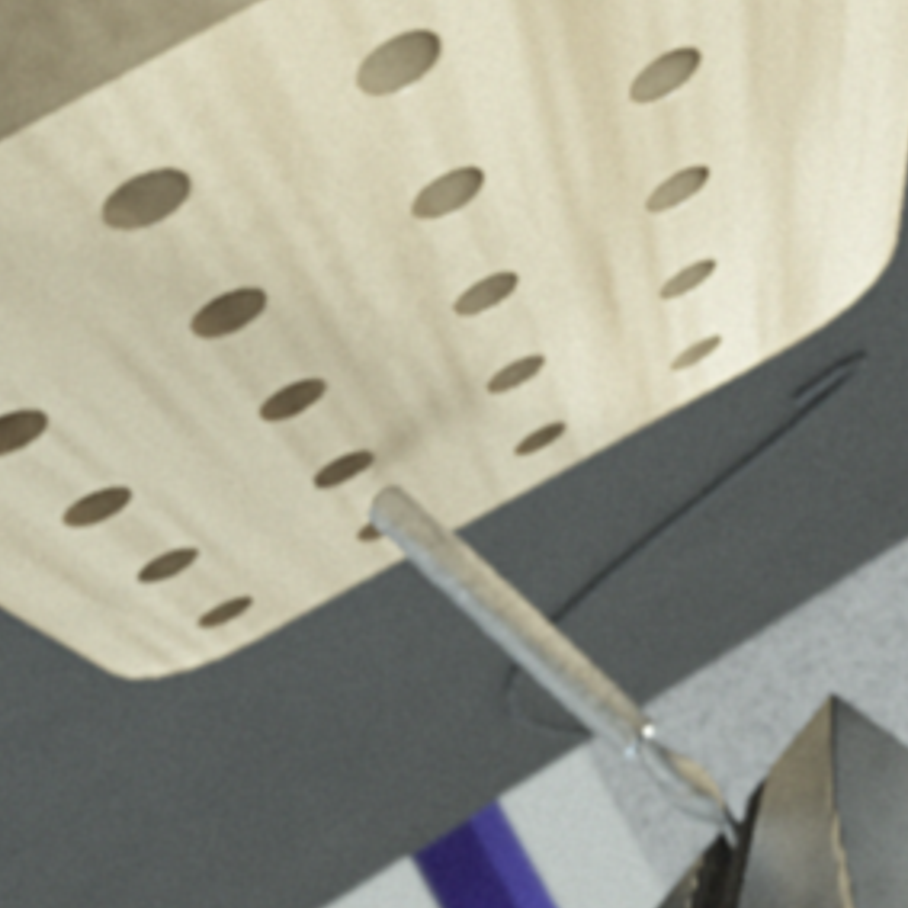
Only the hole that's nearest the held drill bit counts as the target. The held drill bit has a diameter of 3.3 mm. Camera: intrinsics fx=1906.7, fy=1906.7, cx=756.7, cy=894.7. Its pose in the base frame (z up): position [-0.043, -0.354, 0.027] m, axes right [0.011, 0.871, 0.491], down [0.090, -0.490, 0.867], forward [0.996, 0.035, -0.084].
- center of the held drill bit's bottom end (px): (382, 500)
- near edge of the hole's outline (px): (336, 458)
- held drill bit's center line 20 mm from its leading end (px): (587, 693)
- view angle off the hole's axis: 69°
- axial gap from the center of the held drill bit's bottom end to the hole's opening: 2 mm
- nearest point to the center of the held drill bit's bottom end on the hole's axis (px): (359, 498)
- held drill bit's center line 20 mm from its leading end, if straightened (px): (520, 748)
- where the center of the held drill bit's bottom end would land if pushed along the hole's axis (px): (366, 471)
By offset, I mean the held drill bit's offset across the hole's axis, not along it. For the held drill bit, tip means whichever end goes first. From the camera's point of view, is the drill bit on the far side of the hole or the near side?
The far side
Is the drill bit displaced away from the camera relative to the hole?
Yes
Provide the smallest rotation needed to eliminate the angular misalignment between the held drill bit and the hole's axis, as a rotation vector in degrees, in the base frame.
[17, 3, 0]
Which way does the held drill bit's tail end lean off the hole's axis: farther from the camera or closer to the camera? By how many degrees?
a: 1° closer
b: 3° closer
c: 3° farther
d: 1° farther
b
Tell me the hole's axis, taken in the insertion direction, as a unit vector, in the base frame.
[0.00, 0.00, -1.00]
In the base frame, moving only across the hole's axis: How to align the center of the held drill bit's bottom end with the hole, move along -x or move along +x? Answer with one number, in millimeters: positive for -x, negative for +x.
+2
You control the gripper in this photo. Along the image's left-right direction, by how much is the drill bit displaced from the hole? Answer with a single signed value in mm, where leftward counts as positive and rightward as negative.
-1 mm
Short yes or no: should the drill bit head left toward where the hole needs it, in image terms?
Yes
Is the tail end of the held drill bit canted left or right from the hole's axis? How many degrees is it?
17° right
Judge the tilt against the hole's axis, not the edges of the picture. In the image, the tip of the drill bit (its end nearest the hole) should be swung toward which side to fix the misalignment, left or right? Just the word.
right
